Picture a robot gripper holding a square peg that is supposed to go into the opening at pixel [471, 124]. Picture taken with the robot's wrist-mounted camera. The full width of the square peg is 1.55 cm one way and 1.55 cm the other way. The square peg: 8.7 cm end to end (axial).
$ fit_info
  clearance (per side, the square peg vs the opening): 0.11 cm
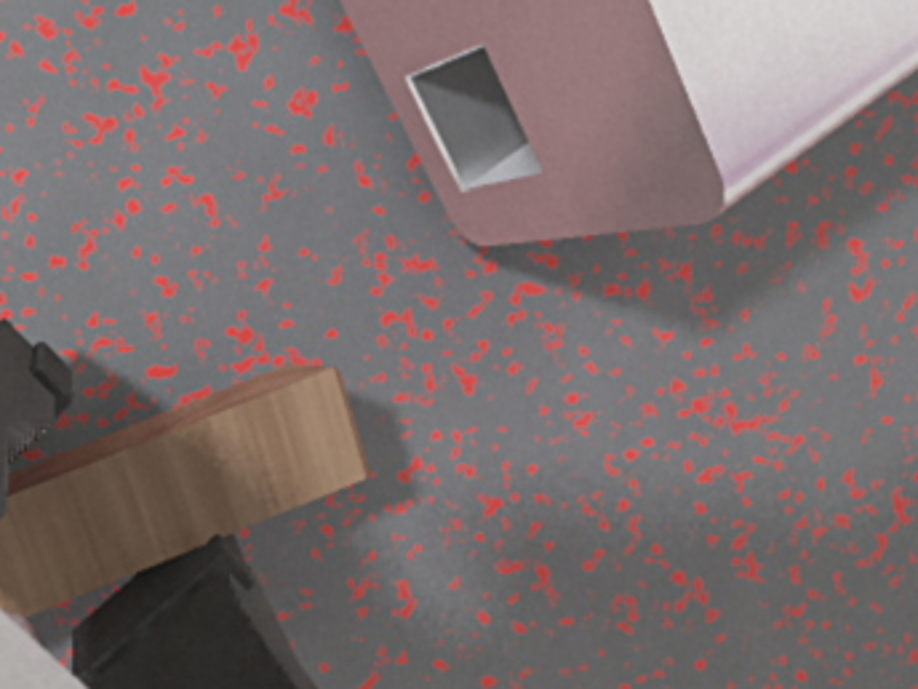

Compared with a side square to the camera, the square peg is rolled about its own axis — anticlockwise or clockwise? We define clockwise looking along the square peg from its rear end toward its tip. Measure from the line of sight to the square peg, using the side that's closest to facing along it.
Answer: clockwise
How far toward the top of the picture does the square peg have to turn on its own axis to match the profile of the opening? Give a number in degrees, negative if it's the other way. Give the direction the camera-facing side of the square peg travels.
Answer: -2
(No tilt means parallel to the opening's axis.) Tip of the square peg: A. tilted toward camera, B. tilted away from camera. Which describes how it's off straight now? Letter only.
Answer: B
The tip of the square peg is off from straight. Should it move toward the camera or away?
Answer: toward
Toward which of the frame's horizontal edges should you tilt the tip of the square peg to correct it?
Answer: Toward the top edge
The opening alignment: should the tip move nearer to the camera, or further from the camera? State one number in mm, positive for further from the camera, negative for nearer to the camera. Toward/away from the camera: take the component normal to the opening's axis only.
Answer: -5.0
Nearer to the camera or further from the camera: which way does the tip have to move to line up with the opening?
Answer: nearer
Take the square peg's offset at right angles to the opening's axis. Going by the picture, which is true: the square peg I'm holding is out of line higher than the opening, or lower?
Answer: lower
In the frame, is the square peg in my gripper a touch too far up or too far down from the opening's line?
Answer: down
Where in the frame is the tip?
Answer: (332, 415)
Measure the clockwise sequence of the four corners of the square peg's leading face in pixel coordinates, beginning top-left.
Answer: (300, 368), (340, 371), (367, 467), (326, 455)
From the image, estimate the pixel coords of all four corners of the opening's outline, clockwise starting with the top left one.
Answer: (407, 79), (482, 47), (541, 174), (462, 190)
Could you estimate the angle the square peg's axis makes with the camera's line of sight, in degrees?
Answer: 69
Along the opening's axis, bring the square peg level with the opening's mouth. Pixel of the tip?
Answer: (543, 262)
